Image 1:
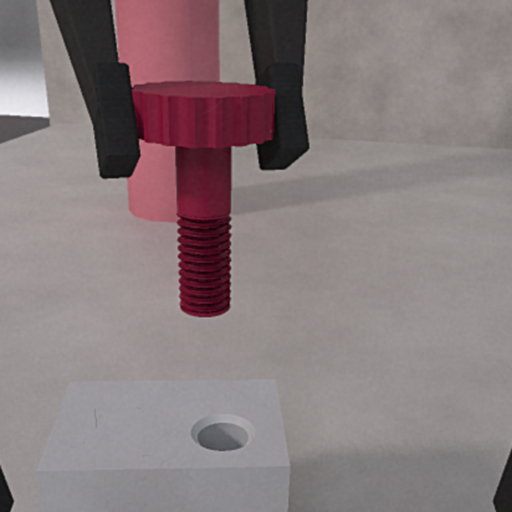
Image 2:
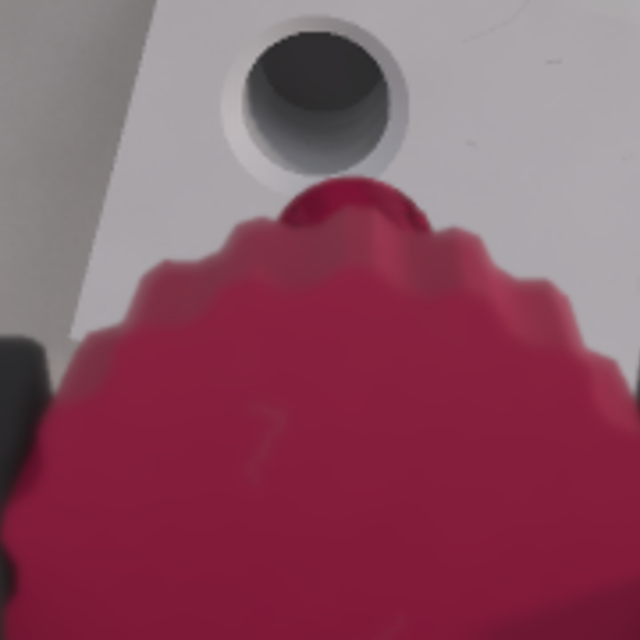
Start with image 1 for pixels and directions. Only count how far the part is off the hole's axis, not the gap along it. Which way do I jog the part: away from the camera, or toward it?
toward
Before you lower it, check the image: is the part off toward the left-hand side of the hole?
Yes
